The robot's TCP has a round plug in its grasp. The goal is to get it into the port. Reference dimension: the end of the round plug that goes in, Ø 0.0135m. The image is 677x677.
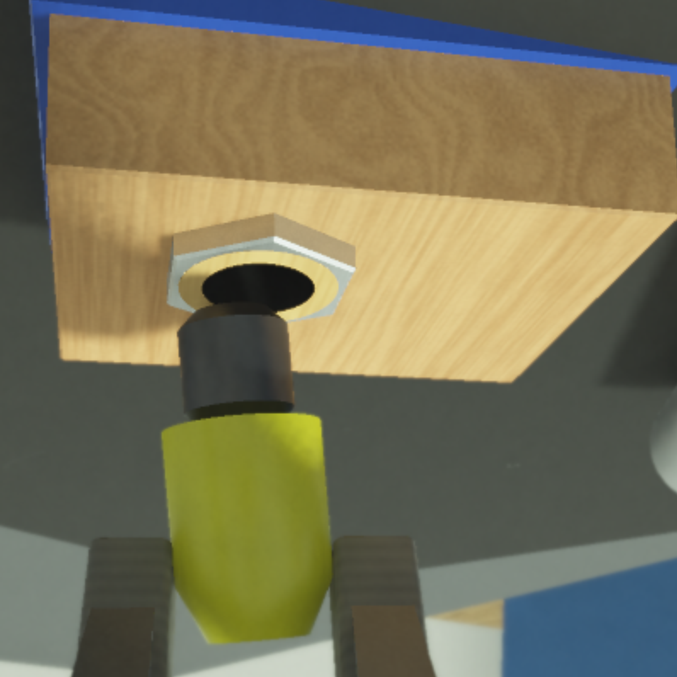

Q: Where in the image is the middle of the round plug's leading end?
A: [231, 312]
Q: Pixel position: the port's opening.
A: [258, 289]
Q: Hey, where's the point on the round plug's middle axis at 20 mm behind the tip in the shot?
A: [245, 476]
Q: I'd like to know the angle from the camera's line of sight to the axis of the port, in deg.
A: 64 degrees
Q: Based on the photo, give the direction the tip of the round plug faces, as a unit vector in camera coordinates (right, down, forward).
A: [-0.09, -1.00, 0.00]
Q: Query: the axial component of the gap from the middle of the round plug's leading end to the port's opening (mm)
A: 2.5 mm
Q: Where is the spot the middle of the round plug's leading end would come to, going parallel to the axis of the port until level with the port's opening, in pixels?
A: [231, 293]
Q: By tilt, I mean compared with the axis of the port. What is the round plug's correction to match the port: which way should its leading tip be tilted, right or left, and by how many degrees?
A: Right, 5 degrees
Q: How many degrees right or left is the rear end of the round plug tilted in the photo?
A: 5° right.
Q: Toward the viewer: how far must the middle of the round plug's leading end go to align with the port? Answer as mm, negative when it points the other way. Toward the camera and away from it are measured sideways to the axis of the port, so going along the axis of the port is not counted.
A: +1.0
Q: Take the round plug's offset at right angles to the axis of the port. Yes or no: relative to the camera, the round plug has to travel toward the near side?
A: Yes
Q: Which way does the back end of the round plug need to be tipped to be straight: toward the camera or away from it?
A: The back end needs to be tipped toward the camera.
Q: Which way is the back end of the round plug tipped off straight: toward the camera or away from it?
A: The back end is tipped away from the camera.
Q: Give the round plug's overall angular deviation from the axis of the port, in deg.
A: 11 degrees
